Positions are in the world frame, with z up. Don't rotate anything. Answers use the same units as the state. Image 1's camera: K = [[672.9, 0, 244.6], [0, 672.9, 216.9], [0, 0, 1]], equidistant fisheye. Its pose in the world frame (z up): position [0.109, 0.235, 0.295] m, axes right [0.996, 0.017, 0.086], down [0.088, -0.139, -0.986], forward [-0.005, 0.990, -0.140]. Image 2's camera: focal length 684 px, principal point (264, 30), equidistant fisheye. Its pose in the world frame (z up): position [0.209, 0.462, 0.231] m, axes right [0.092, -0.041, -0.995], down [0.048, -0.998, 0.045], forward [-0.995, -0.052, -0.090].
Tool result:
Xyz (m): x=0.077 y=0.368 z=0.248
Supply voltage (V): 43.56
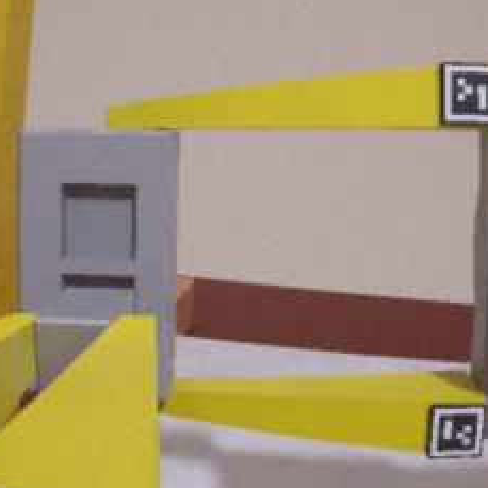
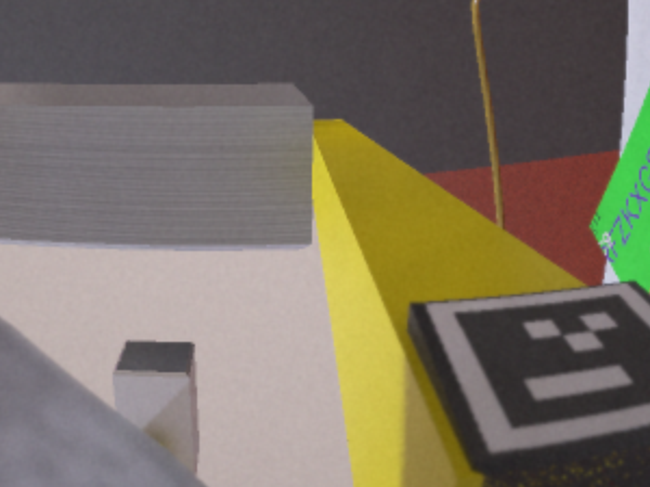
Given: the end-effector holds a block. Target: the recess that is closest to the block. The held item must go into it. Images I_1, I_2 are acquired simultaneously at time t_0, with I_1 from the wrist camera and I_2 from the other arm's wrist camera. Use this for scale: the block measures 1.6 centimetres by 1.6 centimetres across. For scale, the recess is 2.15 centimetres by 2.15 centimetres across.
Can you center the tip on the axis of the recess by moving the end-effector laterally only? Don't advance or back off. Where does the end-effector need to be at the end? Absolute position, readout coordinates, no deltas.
x=0.071 y=0.368 z=0.242
